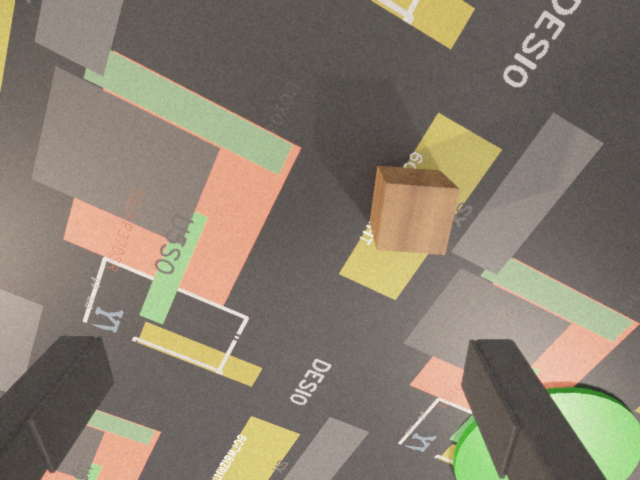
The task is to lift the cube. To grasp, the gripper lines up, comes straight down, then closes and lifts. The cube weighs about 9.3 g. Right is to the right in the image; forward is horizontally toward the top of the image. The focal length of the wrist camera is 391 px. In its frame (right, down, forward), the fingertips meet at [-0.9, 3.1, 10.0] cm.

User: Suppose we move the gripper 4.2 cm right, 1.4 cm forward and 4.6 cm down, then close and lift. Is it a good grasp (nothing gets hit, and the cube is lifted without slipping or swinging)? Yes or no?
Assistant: No
